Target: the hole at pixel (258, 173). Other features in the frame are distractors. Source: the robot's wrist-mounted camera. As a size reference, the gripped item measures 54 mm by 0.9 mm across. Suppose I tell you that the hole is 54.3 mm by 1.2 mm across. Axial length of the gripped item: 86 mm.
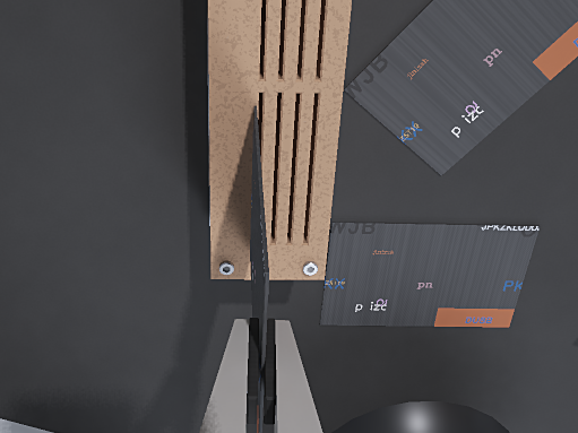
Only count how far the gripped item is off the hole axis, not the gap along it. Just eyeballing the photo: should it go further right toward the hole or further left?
It should go further right.
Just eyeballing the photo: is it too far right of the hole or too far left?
It's too far left.
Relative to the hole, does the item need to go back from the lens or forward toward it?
Forward toward the lens, 3.5 mm.
